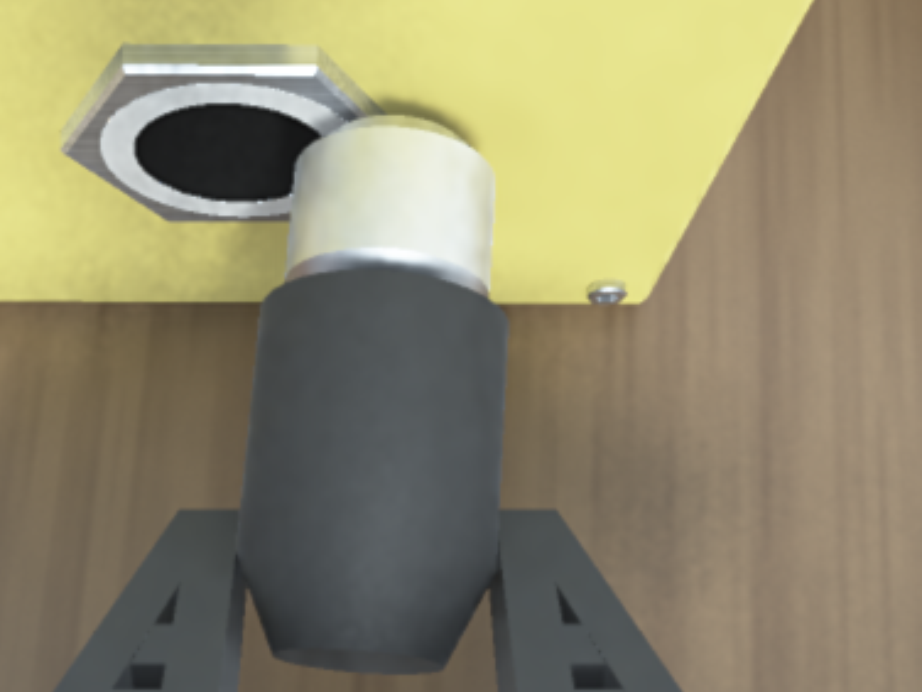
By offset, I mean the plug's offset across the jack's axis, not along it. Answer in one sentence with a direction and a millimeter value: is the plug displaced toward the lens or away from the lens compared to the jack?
It is displaced 4.1 mm toward the lens.
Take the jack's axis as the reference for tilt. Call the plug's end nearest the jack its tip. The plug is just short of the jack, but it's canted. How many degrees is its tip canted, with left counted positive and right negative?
-4°
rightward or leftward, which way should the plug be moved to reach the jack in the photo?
leftward
